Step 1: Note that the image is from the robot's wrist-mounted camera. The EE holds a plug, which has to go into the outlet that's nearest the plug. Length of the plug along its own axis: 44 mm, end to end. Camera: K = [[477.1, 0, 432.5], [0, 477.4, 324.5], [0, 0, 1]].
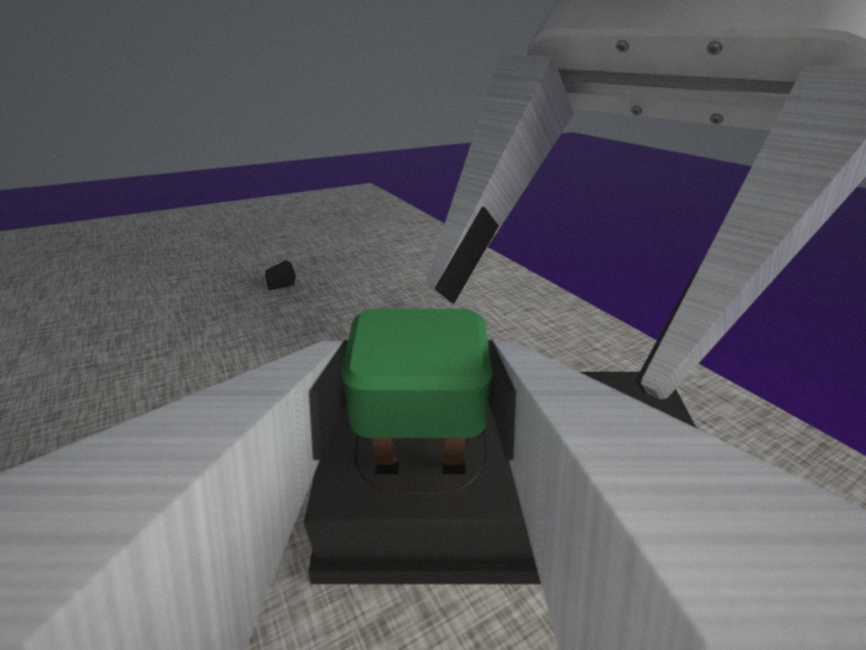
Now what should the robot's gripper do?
It's lined up and straight, so slide it straight in.
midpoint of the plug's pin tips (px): [420, 436]
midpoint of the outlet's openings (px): [420, 442]
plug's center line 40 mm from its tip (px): [417, 349]
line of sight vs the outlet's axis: 37°
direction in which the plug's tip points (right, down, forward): [0.00, 0.77, 0.64]
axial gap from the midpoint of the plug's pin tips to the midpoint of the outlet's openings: 4 mm
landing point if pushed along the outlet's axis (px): [420, 442]
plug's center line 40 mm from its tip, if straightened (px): [417, 349]
